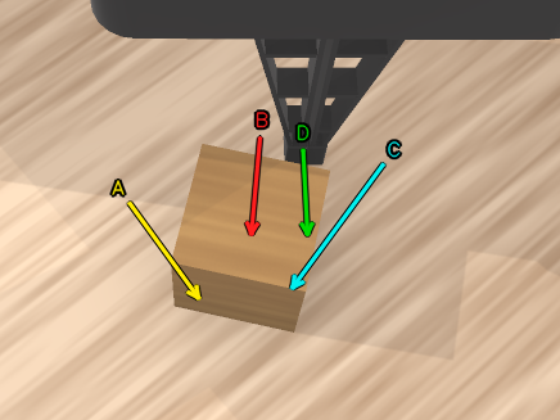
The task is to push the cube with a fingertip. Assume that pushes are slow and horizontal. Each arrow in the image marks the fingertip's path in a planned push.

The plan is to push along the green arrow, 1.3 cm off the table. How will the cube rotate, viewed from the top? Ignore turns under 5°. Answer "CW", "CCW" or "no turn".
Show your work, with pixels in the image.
The push goes from [303, 150] to [307, 234].
In the image, it goes mostly down.
The center of mass is at [249, 240]. Projected to the push's height, it's at [248, 250].
The push's line passes right of the center of mass.
Pushing down, right of the center of mass, turns it clockwise.
Answer: CW
